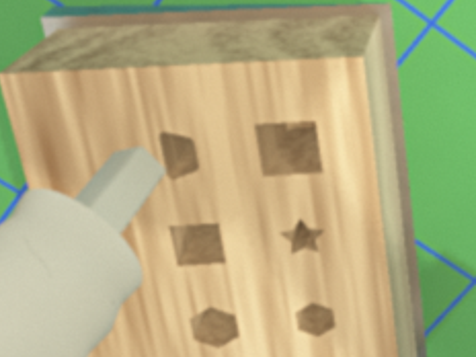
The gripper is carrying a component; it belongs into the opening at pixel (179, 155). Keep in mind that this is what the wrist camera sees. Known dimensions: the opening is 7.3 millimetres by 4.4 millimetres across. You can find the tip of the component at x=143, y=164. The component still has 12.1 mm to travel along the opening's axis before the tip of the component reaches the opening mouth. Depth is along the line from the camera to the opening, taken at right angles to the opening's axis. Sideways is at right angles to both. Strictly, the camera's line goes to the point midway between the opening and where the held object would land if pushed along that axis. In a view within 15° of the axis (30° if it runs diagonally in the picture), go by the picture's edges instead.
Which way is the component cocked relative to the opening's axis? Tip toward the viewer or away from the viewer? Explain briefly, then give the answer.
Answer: Tip at x=143, y=164
20 mm back along its center line: x=56, y=275
If it were straight, that would be at x=68, y=262
The difference has a component of 17.7 px away from the viewer
At about 8.5 px/mm, that's 17.7 / 8.5 = 2.1 mm
Its back end leans asin(2.1 / 20) = 6° that way, so its tip points toward the viewer
Answer: Toward
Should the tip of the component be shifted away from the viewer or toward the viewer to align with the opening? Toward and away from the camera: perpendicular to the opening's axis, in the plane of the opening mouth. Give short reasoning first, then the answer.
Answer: Tip at x=143, y=164, opening at x=179, y=155
Gap along the axis ≈ 12.1 mm
Pushed straight in, it lands at x=178, y=119
Its miss has a component of 30.4 px toward the viewer
Scale that way ≈ 6.68 px/mm
Offset = 30.4 / 6.68 = 4.6 mm
Answer: Away
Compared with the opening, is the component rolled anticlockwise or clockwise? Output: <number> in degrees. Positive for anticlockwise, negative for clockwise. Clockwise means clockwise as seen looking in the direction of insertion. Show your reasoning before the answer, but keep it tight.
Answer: Across its tip, its midline runs from x=124, y=145 to x=162, y=182
Matched to the opening, that would run from x=137, y=141 to x=149, y=186
So it's rolled about 32° anticlockwise
Answer: 32
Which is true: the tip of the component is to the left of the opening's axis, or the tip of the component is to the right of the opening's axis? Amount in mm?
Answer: 2.9 mm left
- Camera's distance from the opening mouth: 13.9 cm
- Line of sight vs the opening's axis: 34°
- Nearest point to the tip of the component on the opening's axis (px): x=146, y=202
